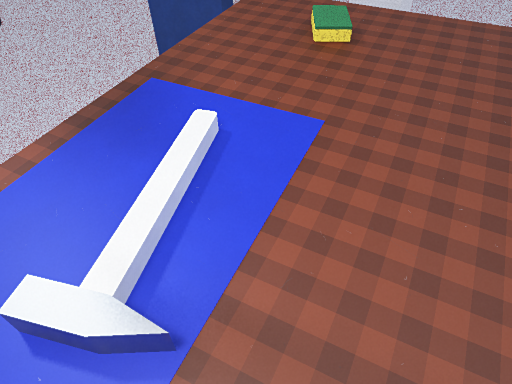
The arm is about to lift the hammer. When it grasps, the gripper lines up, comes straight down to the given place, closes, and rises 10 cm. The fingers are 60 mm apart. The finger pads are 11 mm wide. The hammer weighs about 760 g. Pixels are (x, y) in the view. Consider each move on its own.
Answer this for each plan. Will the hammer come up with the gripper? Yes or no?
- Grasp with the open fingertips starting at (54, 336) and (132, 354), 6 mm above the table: No
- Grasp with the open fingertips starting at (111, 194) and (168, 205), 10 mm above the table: No
